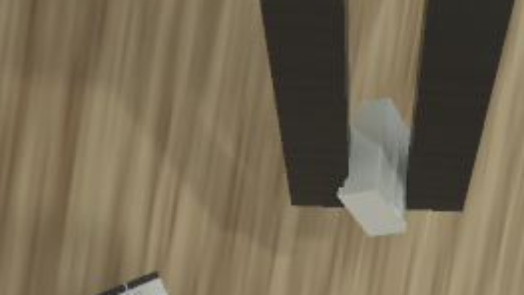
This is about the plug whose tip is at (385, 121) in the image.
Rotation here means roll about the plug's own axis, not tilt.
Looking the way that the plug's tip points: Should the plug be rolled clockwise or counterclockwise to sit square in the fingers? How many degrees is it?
25° clockwise

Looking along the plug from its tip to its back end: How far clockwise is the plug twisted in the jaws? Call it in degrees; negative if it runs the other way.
25

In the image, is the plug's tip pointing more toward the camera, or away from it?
away

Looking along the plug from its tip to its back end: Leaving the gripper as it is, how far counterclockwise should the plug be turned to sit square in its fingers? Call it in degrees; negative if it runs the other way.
25
